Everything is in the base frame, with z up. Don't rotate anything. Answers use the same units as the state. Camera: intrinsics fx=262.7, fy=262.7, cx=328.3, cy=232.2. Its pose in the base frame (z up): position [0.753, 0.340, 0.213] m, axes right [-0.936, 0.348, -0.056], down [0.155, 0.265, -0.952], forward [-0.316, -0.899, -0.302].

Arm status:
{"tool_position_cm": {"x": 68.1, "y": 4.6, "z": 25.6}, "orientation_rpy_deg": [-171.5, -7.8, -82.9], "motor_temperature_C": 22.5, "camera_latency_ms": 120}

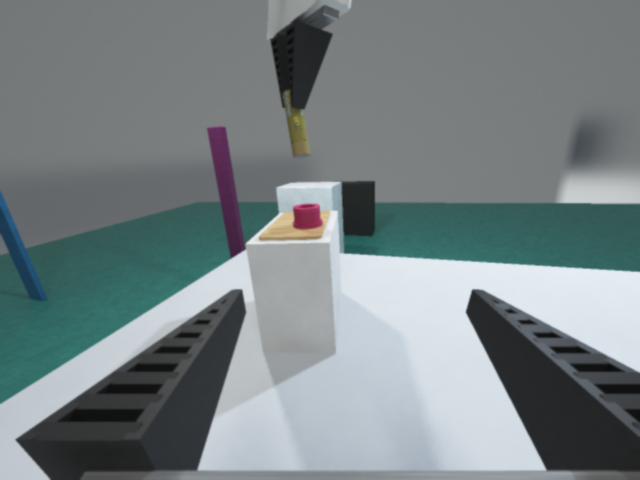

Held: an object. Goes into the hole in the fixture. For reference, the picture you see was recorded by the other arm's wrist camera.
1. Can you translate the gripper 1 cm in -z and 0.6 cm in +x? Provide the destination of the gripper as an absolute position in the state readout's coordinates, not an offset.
{"x": 68.7, "y": 4.6, "z": 24.6}
